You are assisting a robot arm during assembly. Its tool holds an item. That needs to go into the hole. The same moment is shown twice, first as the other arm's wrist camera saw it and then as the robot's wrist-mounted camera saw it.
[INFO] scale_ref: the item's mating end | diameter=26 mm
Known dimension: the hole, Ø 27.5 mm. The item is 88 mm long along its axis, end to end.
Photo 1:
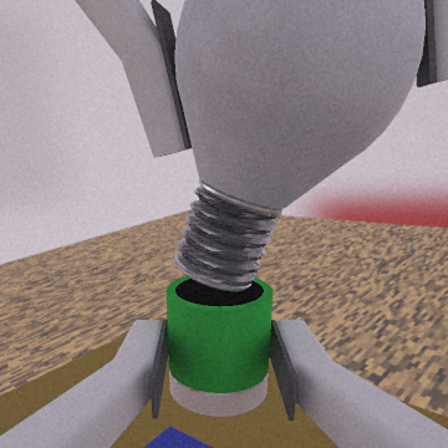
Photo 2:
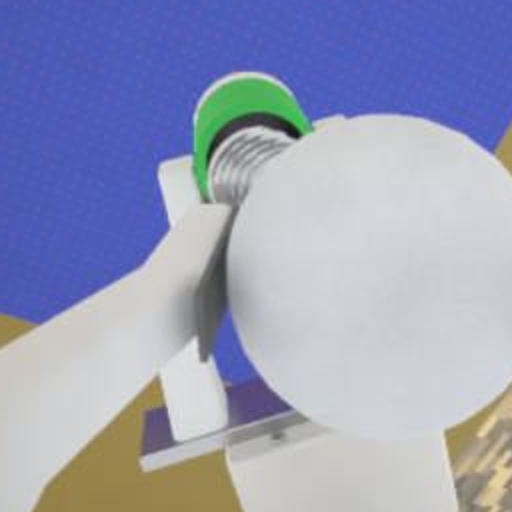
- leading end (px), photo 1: [211, 272]
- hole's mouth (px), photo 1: [219, 289]
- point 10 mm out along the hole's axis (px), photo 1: [219, 258]
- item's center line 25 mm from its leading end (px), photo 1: [241, 193]
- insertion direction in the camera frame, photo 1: [0.02, 0.93, 0.37]
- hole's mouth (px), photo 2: [258, 162]
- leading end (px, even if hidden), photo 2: [252, 173]
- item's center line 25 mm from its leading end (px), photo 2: [297, 206]
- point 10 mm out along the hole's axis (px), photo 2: [262, 175]
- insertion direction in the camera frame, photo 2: [-0.18, -0.34, 0.92]
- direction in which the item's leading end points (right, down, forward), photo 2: [-0.50, -0.30, 0.81]
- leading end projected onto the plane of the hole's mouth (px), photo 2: [250, 165]
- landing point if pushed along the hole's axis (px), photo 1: [211, 289]

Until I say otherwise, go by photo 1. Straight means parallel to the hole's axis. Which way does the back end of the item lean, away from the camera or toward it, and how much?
Toward the camera, 3 degrees.

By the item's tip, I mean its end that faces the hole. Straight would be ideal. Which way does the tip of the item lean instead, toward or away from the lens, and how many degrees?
Away from the lens, 3°

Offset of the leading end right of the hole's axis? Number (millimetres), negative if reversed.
-2

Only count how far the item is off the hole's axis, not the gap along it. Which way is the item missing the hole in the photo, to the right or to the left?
It's missing it to the left.

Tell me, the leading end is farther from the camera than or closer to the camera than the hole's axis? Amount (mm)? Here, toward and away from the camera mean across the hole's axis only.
0 mm

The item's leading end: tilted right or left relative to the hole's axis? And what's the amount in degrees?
19° left

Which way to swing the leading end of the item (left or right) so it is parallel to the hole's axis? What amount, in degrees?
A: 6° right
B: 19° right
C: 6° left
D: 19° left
B
